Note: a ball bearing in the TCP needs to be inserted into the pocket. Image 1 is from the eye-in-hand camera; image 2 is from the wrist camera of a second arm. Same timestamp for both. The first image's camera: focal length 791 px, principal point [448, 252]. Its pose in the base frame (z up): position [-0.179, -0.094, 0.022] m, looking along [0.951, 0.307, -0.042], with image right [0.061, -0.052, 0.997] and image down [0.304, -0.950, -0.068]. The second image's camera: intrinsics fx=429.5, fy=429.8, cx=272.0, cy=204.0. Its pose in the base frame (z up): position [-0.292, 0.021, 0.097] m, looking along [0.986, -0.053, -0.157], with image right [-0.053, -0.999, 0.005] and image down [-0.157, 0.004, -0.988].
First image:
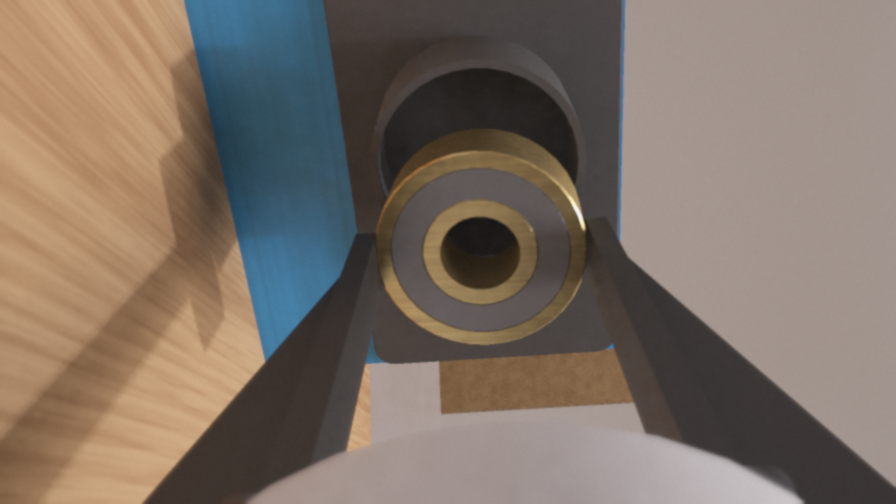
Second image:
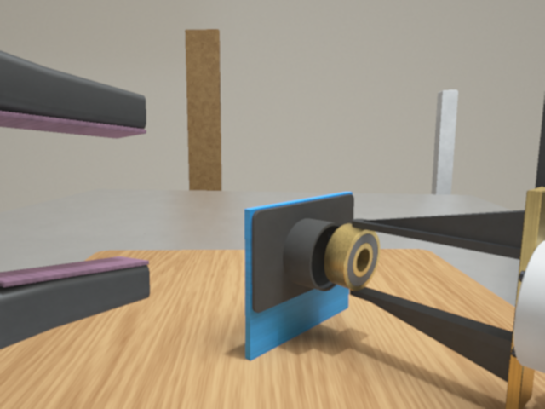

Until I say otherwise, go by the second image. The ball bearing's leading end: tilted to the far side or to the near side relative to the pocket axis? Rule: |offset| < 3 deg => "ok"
ok
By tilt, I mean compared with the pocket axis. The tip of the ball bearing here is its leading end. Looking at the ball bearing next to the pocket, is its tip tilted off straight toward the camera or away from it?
Its tip is tilted off away from the camera.
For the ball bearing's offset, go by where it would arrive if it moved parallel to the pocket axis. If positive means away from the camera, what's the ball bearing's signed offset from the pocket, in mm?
+10.6 mm
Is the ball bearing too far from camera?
Yes
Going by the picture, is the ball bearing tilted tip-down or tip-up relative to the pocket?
tip-up
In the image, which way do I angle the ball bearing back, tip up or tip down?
Tip down
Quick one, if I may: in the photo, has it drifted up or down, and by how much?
Up, 3.7 mm
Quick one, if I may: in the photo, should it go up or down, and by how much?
Down, 3.7 mm
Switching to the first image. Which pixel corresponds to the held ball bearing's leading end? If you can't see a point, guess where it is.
[482, 223]
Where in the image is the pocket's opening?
[477, 167]
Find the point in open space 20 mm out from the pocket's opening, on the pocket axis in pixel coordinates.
[481, 208]
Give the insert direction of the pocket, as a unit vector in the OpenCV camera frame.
[0.01, -0.46, 0.89]
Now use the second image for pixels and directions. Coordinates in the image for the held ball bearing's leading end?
[343, 253]
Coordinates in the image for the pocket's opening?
[330, 257]
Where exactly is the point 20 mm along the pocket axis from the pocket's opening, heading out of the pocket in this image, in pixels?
[358, 263]
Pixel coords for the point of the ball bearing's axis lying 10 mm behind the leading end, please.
[356, 258]
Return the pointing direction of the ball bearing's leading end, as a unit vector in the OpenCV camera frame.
[-0.71, -0.18, 0.69]
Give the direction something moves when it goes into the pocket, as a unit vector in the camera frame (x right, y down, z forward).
[-0.74, -0.11, 0.66]
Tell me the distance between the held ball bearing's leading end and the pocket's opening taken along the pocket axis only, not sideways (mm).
2.4
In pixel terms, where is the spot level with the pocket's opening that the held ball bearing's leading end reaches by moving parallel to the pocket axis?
[340, 253]
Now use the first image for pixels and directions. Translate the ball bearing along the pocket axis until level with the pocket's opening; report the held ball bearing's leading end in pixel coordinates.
[482, 218]
